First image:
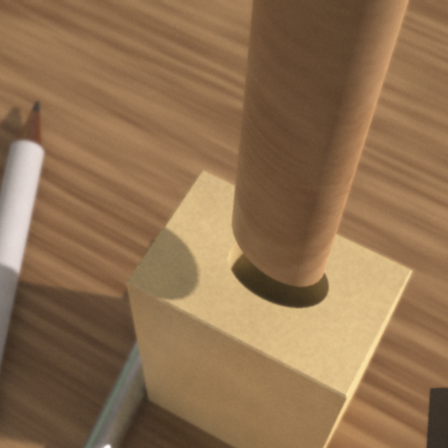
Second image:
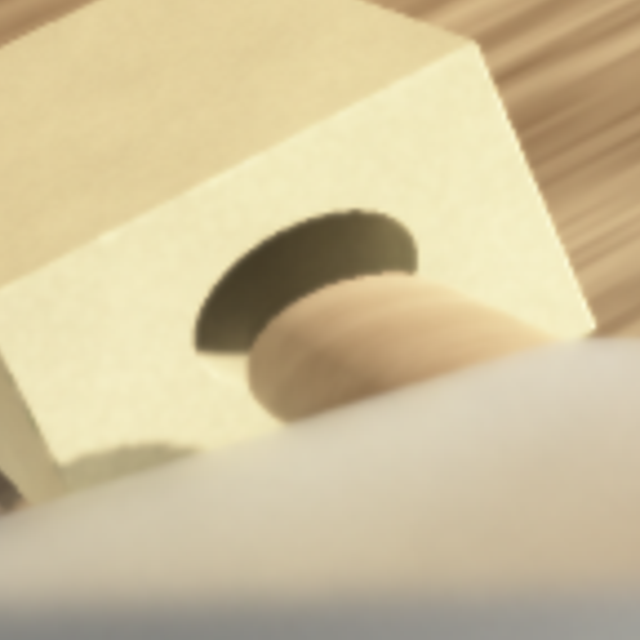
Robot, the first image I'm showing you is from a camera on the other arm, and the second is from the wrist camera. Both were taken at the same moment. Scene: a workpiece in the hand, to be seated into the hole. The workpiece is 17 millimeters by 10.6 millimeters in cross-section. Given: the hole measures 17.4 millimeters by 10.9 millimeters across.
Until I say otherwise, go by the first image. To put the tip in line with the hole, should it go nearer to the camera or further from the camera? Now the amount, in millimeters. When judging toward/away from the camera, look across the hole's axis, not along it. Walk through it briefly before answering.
The first image: tip at (278, 242), hole at (278, 271)
The second image: tip at (368, 353), hole at (308, 297)
Let g be the gap along the axis, d the offset away from the first image's camera, and s the offset to the right in the first image
s ≈ -0.7 mm
In the first image it looks 4.3 mm out along the axis: 0.44 g + 0.9 d + 0.01 s = 4.3
In the second image it looks 5.4 mm out along the axis: 0.4 g - 0.9 d + 0.16 s = 5.4
Solving: g = 11.7 mm, d = -0.9 mm
So: 0.9 mm further
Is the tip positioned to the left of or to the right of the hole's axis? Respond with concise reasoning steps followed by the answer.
Tip at (278, 242), hole at (278, 271)
Gap along the axis ≈ 11.7 mm
Pushed straight in, it lands at (272, 276)
Its miss has a component of 4.5 px to the left
Scale that way ≈ 6.23 px/mm
Offset = 4.5 / 6.23 = 0.7 mm
So: Left
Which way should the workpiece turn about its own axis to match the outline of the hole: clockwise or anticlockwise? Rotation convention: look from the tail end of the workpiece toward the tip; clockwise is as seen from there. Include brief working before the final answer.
Across its tip, its midline runs from (240, 206) to (317, 280)
Matched to the hole, that would run from (228, 218) to (328, 267)
So it's rolled about 19° clockwise
So: Anticlockwise
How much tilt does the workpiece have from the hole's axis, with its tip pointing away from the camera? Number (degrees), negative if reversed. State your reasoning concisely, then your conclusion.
If it were straight, the workpiece would be seen about 28° from end-on
It's seen about 30° from end-on
Its tail end leans 30 - 28 = 2° further from the camera, so its tip points nearer to the camera
So: -2
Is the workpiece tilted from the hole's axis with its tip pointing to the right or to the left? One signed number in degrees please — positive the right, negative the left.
-1
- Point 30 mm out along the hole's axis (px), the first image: (294, 171)
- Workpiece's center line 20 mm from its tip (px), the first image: (292, 167)
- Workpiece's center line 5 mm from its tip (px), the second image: (395, 368)
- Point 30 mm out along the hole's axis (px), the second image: (472, 404)
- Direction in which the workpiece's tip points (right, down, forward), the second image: [-0.53, -0.11, 0.84]
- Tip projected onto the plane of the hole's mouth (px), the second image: (309, 314)
